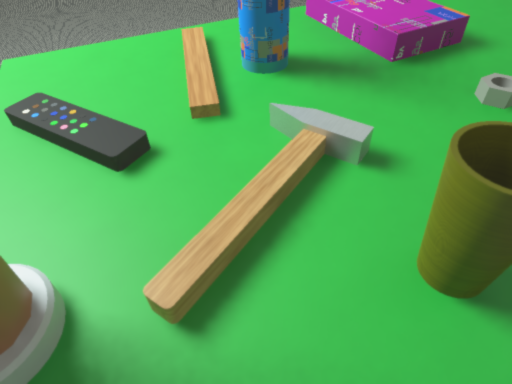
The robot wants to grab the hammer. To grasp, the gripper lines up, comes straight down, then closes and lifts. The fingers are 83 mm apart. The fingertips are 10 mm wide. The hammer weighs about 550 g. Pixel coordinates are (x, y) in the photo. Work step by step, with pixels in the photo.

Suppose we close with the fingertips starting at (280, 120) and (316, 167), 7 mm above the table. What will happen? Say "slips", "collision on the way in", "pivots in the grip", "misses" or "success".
Way in: a finger hits the hammer at (276, 104).
Answer: collision on the way in
